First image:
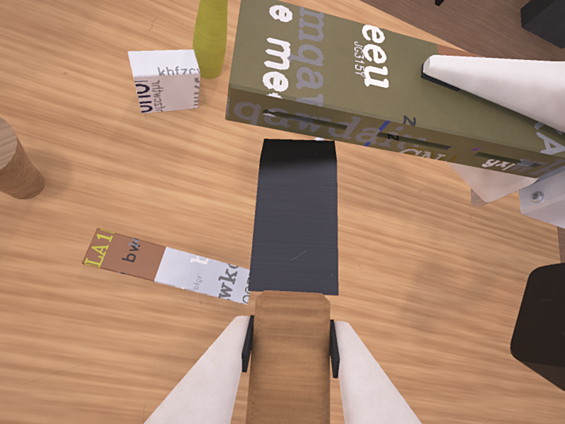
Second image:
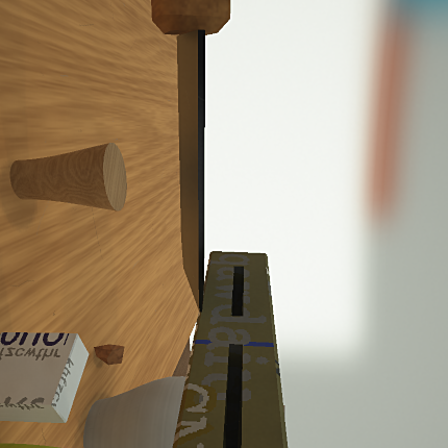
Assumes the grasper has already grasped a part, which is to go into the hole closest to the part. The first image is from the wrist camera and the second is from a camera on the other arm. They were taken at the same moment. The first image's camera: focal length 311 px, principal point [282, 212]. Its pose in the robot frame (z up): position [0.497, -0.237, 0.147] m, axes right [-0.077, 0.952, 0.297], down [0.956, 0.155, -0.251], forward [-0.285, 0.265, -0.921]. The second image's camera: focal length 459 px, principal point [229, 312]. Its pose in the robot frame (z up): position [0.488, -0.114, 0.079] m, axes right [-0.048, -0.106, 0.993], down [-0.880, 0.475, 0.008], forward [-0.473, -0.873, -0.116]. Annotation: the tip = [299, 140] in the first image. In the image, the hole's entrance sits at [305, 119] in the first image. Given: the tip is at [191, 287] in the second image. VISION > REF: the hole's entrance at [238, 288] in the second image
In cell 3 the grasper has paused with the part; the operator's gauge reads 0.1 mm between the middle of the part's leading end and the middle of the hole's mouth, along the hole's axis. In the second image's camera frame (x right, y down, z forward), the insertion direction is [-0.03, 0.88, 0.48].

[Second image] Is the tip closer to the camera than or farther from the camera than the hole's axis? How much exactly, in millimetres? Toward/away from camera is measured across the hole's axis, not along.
closer, 0.5 mm

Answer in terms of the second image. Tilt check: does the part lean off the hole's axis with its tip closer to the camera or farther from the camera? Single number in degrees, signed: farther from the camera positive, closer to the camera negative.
0

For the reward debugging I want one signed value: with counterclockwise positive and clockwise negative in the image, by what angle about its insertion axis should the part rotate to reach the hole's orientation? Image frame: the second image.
-15°

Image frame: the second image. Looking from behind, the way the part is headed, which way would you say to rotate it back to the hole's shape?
Clockwise.
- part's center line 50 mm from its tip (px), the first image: [292, 292]
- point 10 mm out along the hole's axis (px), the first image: [304, 148]
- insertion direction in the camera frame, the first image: [0.05, -0.93, 0.36]
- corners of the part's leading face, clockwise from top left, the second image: [183, 268], [185, 268], [201, 311], [199, 311]
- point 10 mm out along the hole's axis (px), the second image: [239, 247]
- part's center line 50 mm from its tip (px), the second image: [189, 34]
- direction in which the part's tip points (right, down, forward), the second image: [-0.03, 0.88, 0.48]
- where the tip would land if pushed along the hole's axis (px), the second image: [191, 288]
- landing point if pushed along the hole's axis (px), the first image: [299, 139]
